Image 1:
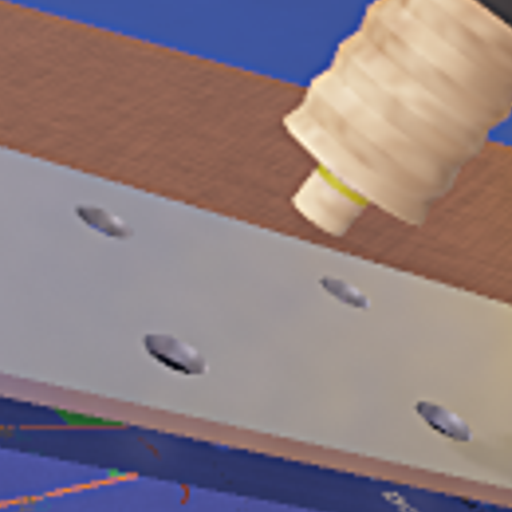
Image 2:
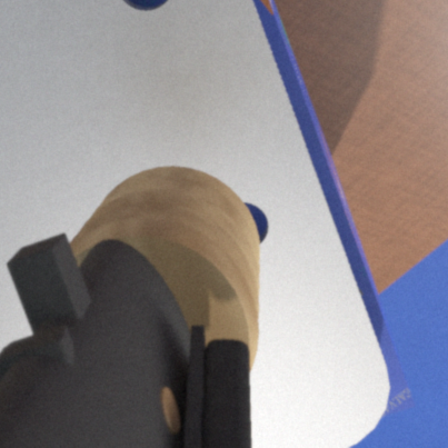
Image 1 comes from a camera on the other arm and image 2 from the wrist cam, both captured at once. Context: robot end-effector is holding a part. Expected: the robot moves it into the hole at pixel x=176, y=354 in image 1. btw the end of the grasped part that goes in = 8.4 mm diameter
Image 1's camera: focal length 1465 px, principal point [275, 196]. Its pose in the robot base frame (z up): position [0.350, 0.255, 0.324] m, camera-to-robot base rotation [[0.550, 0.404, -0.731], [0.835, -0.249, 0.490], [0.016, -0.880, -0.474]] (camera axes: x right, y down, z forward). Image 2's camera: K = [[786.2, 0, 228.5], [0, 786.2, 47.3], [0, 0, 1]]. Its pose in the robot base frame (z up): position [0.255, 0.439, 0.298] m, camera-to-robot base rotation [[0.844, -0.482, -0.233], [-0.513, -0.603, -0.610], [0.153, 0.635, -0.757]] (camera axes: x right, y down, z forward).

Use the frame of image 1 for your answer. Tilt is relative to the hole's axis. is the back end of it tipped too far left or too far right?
right
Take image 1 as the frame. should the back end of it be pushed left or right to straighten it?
left
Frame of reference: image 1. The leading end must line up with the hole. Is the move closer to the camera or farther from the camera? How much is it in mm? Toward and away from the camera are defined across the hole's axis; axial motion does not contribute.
closer, 11 mm
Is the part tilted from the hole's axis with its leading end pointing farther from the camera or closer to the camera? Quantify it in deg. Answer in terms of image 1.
closer, 4°
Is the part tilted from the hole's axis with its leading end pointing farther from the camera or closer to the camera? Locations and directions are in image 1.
closer
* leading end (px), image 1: [317, 217]
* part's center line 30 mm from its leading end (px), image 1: [454, 41]
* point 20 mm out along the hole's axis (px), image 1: [241, 226]
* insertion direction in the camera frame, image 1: [-0.44, 0.85, 0.28]
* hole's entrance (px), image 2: [242, 226]
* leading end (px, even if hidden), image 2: [179, 233]
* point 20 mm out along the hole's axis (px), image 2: [243, 288]
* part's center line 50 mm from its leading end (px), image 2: [114, 417]
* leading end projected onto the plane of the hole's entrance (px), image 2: [188, 171]
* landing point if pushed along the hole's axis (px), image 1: [244, 354]
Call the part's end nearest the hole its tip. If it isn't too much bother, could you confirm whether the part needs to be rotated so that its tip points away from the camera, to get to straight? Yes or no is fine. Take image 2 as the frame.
No
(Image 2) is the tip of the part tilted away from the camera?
yes
